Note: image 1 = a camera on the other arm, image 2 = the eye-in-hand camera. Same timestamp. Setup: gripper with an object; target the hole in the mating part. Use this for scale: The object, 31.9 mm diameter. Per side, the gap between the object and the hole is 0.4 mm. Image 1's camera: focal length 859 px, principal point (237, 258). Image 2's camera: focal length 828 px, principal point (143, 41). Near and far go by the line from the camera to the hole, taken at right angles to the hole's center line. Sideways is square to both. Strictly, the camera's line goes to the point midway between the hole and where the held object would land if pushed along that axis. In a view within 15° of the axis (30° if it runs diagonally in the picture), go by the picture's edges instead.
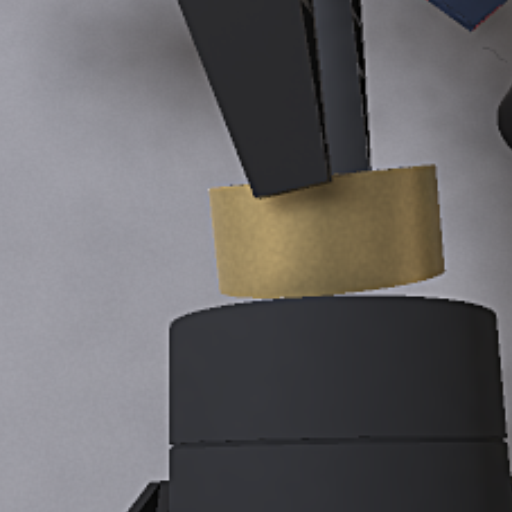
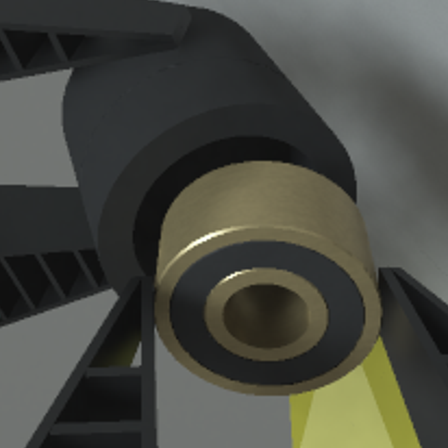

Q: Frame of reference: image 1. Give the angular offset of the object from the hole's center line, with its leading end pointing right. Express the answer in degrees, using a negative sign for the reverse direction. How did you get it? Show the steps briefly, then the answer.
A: Leading end at (330, 279)
10 mm back along its center line: (323, 209)
If it were straight, that would be at (327, 212)
The difference has a component of 3.9 px left
At about 7.0 px/mm, that's 3.9 / 7.0 = 0.6 mm
Its back end leans asin(0.6 / 10) = 3° that way, so its leading end points right
So: 3
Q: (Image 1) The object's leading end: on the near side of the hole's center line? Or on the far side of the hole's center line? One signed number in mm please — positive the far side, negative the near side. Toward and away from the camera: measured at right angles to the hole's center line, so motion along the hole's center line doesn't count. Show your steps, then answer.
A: Image 1: leading end at (330, 279), hole at (329, 325)
Image 2: leading end at (263, 246), hole at (231, 222)
Let g be the gap along the axis, d the offset away from image 1's camera, and s the offset to the right in image 1
s ≈ 0.4 mm
In image 1 it looks 6.6 mm out along the axis: 0.99 g - 0.15 d = 6.6
In image 2 it looks 2.7 mm across the axis (right is positive): 0.98 d - 0.19 s = 2.7
Solving: g = 7.1 mm, d = 2.8 mm
So: 2.8
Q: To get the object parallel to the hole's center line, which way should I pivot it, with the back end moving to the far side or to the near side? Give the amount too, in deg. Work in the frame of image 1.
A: far side, 19°
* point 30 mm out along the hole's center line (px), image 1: (321, 122)
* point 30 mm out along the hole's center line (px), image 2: (305, 362)
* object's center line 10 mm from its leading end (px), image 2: (265, 292)
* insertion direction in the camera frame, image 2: [-0.23, -0.41, 0.88]
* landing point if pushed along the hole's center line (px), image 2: (247, 218)
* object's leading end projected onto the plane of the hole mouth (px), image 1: (332, 328)
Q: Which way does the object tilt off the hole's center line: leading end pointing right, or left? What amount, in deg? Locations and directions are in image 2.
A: right, 18°
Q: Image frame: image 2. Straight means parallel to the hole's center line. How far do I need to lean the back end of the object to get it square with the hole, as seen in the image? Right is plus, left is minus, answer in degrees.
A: 18°
